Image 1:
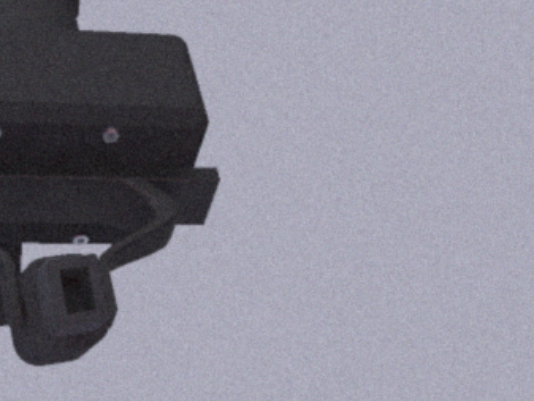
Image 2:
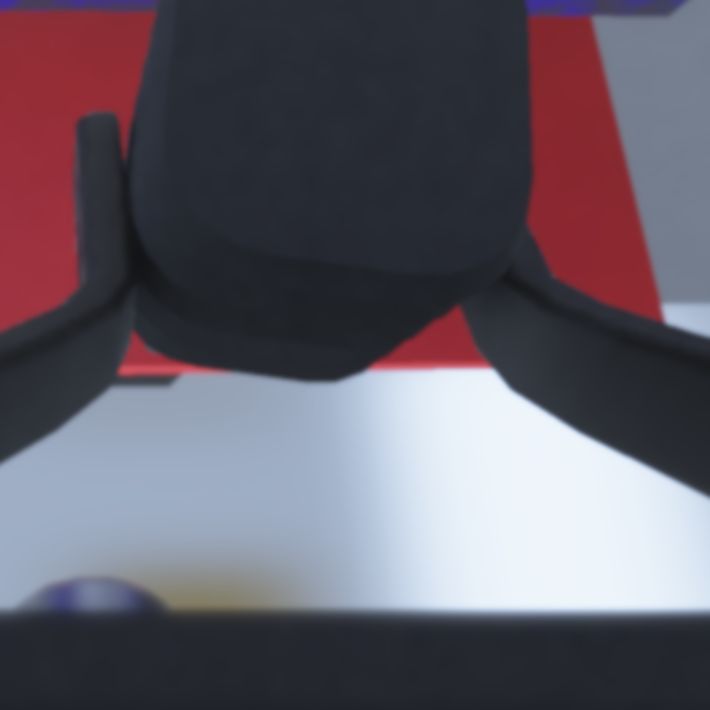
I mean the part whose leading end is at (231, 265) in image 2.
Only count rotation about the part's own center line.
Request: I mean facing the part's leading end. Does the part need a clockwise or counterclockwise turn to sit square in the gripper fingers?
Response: clockwise
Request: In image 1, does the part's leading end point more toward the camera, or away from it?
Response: toward
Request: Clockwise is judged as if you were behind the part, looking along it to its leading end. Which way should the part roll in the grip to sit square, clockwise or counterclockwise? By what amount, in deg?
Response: counterclockwise, 8°
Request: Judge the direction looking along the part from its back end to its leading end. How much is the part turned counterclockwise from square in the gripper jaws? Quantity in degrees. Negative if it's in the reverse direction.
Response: -8
